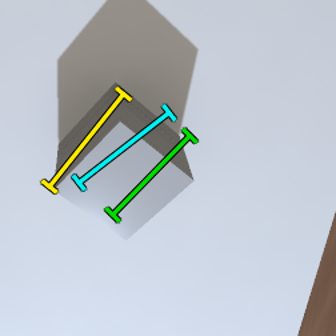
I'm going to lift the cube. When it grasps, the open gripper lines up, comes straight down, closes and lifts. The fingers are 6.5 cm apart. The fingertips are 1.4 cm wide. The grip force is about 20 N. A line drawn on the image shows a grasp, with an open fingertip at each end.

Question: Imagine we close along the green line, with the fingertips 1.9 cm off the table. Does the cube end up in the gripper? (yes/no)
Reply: yes
